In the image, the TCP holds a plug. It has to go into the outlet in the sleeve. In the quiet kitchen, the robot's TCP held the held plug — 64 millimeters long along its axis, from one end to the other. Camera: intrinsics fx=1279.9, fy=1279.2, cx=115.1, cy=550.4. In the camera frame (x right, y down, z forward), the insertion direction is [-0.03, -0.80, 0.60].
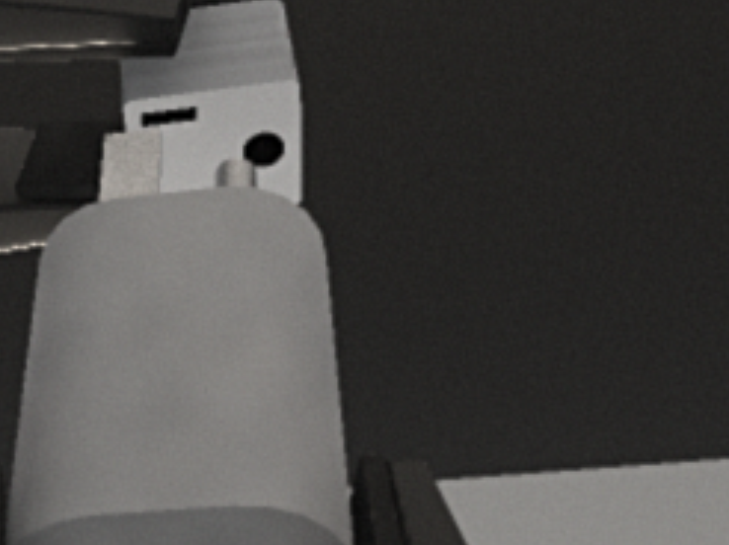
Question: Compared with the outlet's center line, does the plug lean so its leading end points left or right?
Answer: Right

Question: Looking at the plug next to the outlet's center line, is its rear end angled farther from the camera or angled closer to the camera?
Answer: Closer

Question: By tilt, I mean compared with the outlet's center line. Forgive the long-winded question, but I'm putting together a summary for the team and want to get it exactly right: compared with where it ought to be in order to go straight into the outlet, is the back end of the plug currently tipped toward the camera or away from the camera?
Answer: Toward

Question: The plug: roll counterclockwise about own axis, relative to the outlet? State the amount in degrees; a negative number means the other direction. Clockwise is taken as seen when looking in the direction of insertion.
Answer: 2

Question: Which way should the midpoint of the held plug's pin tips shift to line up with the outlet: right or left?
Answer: Right

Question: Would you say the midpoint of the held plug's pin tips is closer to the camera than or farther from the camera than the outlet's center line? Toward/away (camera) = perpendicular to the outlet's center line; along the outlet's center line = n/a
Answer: Closer

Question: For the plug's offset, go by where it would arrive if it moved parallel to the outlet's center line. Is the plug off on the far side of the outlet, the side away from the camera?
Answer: No

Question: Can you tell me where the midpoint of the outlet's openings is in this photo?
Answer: (215, 156)

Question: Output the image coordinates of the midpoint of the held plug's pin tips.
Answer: (185, 178)

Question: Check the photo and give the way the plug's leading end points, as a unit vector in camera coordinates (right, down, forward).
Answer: [0.04, -0.78, 0.63]

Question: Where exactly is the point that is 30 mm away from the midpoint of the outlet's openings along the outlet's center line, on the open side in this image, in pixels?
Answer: (237, 327)

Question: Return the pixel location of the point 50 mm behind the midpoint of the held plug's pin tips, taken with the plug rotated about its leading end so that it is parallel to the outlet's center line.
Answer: (219, 515)

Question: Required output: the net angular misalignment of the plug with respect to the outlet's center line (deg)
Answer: 5 degrees
